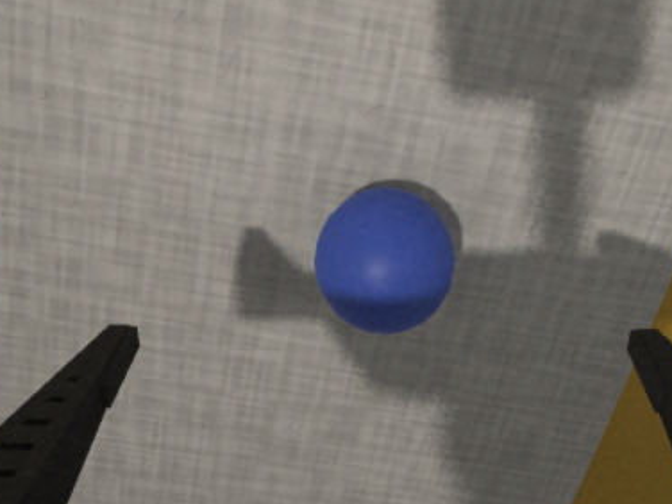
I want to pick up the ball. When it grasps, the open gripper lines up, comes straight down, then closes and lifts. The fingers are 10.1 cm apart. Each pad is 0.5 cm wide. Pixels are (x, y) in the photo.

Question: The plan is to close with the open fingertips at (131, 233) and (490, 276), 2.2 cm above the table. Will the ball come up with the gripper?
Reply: Yes
